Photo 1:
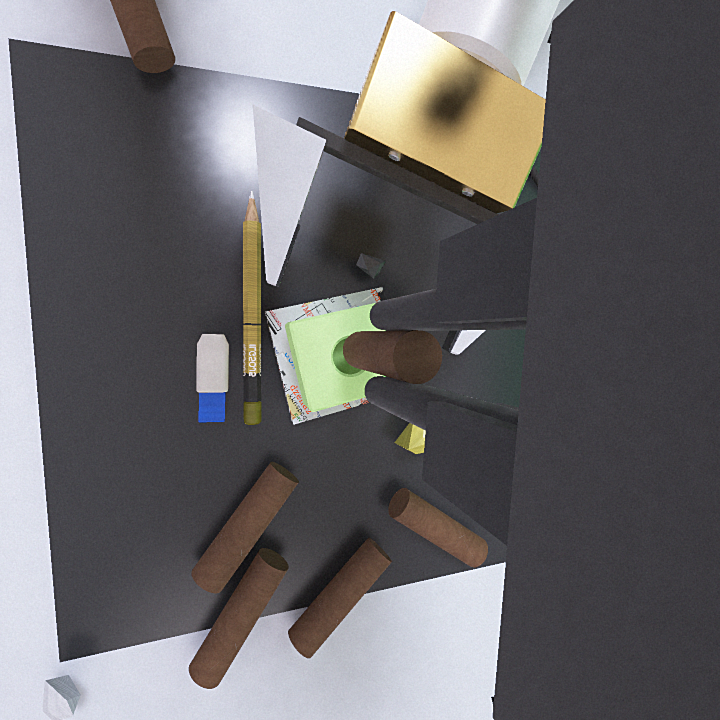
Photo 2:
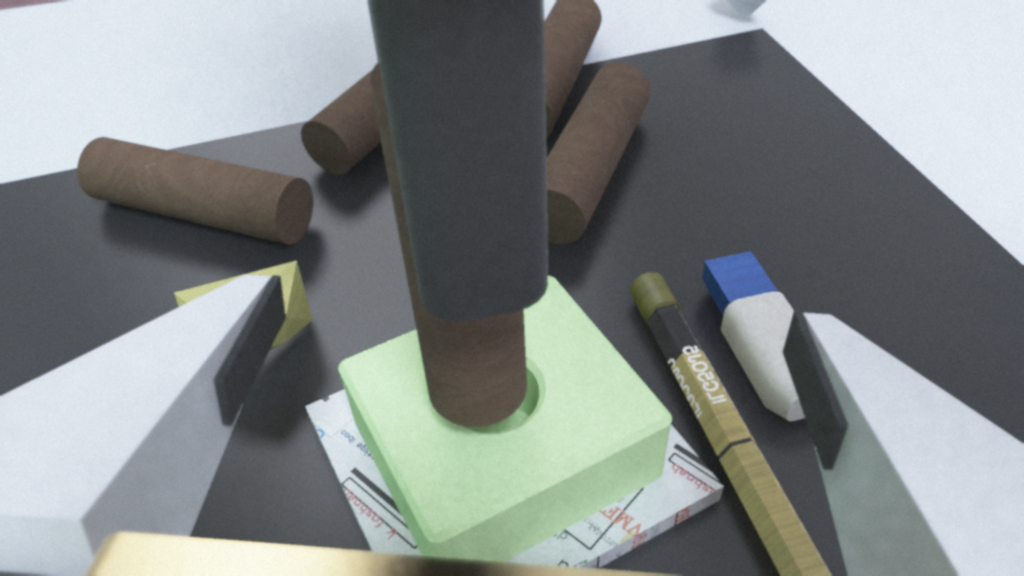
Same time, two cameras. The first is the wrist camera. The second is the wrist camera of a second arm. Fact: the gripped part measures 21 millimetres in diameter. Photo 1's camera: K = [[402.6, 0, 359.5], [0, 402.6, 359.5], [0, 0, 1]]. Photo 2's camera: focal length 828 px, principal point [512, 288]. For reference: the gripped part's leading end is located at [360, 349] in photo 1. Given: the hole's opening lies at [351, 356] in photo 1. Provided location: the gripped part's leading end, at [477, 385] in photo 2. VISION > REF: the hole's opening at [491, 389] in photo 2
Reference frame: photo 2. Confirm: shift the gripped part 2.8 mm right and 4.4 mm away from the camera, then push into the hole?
Yes. It's already straight, so go ahead.
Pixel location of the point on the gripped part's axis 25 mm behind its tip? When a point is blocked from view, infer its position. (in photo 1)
[375, 351]
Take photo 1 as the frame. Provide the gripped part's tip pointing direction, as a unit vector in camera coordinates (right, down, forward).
[-0.30, -0.06, 0.95]
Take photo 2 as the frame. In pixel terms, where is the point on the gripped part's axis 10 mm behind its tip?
[474, 355]
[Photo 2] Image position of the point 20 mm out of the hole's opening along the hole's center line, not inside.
[485, 328]
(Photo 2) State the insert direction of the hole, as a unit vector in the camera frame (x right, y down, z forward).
[0.04, 0.70, 0.71]
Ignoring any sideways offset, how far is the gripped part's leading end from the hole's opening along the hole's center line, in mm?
7.3 mm
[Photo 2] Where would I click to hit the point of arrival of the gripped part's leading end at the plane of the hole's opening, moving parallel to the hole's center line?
[480, 406]
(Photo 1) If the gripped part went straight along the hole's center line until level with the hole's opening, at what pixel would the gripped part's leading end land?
[357, 349]
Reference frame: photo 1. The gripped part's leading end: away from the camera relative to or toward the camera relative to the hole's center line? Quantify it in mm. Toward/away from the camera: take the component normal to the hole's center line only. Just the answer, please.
2.8 mm away
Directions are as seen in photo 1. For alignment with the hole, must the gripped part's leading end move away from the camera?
no
